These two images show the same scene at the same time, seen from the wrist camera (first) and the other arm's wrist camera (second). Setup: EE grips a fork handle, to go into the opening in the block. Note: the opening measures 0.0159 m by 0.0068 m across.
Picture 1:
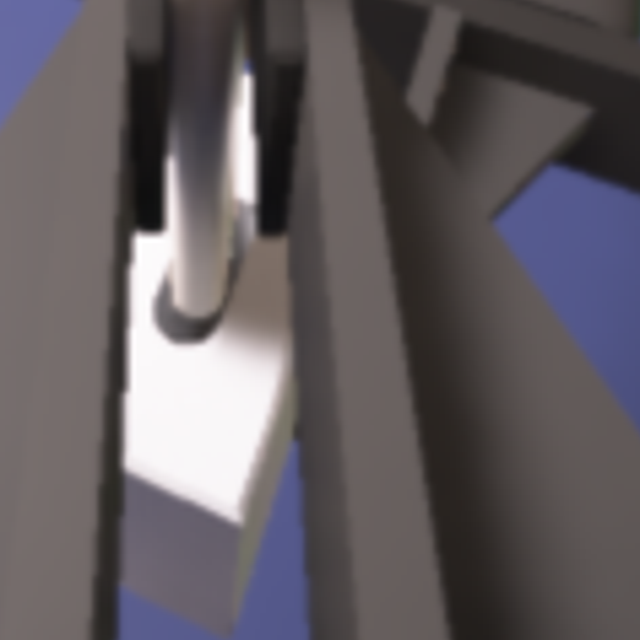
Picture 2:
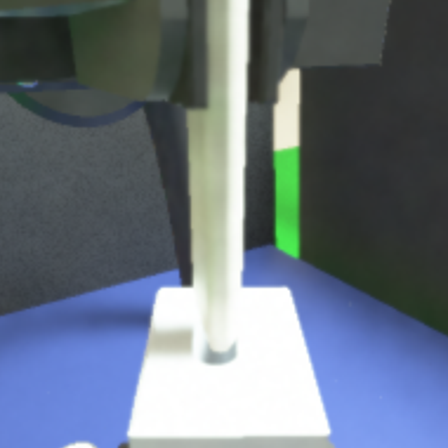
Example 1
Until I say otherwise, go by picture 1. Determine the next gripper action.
Turn the fork handle 13° clockwise, as seen from its rear end. Then push it straight in.
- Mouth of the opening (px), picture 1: (204, 264)
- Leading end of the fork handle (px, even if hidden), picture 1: (205, 261)
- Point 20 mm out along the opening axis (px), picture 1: (207, 157)
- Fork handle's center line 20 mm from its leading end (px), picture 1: (208, 154)
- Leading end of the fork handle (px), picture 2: (215, 337)
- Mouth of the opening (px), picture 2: (215, 338)
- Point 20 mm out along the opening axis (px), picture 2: (214, 207)
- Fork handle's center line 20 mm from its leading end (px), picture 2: (214, 206)
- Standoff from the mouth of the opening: 0 mm
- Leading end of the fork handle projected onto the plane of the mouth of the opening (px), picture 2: (215, 338)
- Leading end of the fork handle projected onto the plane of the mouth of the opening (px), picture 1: (205, 262)
